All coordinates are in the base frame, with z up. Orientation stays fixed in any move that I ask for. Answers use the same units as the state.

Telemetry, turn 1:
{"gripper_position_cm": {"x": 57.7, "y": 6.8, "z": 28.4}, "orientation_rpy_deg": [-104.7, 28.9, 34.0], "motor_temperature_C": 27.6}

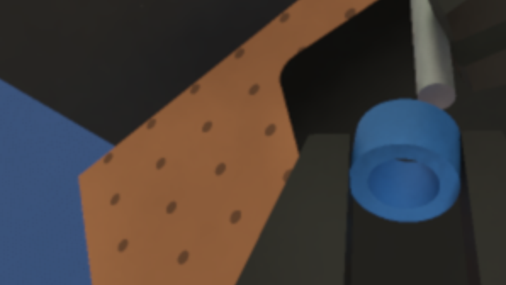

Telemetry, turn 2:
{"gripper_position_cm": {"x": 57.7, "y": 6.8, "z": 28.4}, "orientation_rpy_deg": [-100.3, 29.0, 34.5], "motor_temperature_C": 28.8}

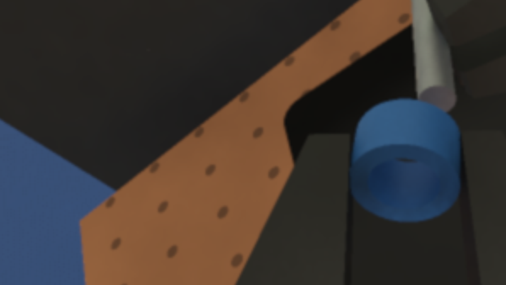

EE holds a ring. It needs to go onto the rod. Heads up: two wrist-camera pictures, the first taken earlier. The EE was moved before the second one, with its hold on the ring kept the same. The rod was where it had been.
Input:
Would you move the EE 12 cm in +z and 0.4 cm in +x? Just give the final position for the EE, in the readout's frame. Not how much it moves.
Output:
{"x": 58.1, "y": 6.8, "z": 40.4}
